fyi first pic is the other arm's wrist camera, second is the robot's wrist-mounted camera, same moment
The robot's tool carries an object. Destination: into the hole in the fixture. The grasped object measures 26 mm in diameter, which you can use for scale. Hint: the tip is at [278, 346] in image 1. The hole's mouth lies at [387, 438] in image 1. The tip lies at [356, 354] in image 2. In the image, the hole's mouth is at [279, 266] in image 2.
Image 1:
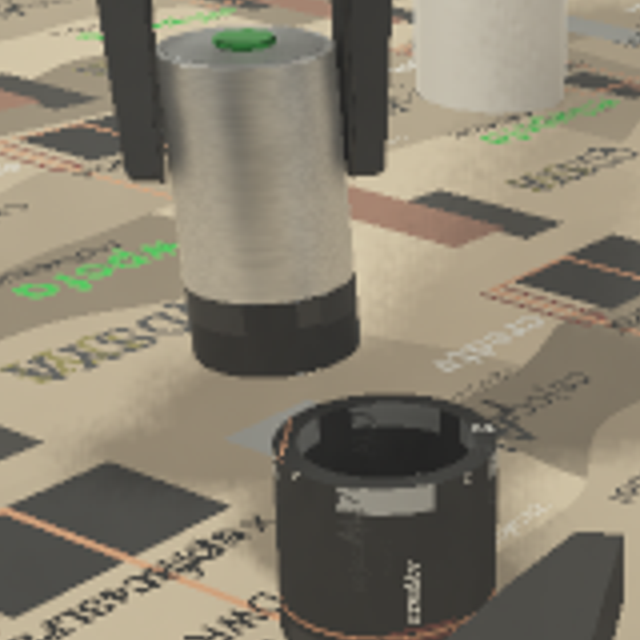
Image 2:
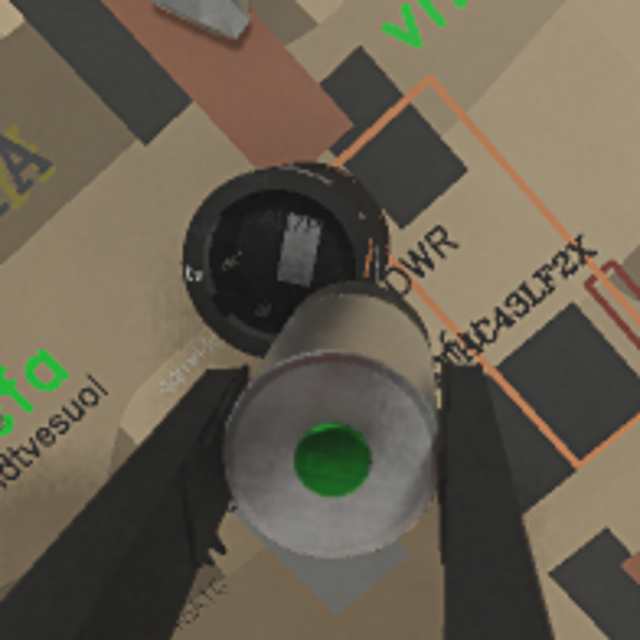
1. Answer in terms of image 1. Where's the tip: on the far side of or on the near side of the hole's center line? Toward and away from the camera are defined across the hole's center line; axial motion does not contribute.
far side
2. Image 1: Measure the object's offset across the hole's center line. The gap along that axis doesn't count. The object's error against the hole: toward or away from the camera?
Away
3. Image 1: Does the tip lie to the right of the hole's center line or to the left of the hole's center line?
left
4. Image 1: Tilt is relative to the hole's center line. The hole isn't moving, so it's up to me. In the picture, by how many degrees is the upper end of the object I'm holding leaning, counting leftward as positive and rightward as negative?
3°
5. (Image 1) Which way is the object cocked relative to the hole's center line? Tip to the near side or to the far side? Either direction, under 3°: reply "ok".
ok
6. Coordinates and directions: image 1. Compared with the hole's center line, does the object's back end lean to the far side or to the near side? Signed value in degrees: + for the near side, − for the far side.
1
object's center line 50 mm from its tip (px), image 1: [244, 44]
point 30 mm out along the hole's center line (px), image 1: [384, 266]
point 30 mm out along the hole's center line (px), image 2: [239, 297]
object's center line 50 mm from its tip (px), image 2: [333, 458]
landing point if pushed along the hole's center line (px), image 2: [363, 339]
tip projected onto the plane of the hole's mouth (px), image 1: [281, 411]
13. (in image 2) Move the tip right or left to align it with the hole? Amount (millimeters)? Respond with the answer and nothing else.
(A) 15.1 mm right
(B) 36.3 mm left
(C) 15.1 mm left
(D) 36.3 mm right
C
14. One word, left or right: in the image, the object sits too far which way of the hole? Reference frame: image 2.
right
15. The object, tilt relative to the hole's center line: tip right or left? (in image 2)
left
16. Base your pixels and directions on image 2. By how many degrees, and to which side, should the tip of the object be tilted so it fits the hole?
3° to the right
